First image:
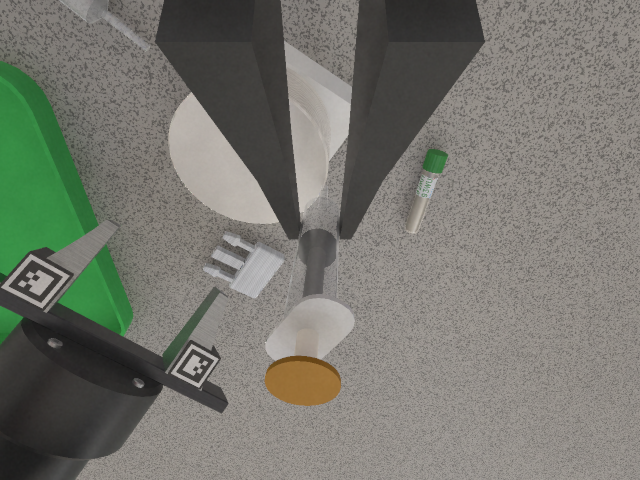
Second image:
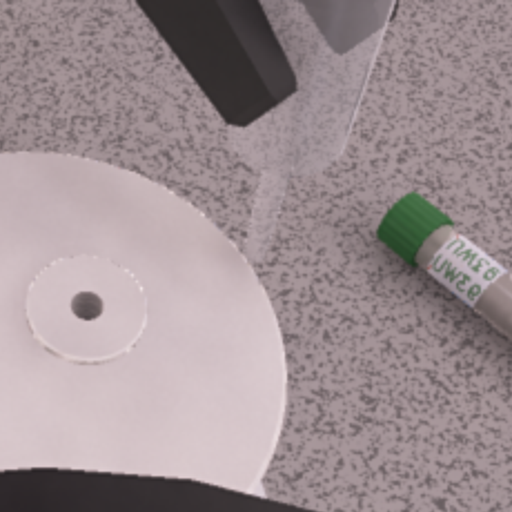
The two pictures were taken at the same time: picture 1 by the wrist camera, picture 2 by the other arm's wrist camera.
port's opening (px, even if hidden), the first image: (269, 165)
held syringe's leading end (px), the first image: (324, 187)
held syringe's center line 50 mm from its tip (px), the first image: (317, 249)
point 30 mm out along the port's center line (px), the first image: (257, 203)
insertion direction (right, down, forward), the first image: [0.07, -0.67, 0.74]
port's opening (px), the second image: (87, 305)
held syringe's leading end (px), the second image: (254, 254)
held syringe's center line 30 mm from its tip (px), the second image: (298, 92)
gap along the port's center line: 0.3 mm
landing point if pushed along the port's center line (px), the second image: (253, 255)
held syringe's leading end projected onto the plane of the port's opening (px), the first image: (324, 187)
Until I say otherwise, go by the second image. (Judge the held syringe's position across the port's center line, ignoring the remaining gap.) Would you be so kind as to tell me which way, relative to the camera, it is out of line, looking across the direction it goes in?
Away from the camera
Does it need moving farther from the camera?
No.
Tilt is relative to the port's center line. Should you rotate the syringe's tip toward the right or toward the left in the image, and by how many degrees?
Toward the left, 6°
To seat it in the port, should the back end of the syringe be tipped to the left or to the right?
right
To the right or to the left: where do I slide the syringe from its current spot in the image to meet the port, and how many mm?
To the left, 21.8 mm
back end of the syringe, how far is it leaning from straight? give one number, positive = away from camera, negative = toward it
+3°
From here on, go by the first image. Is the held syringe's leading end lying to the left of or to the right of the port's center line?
right
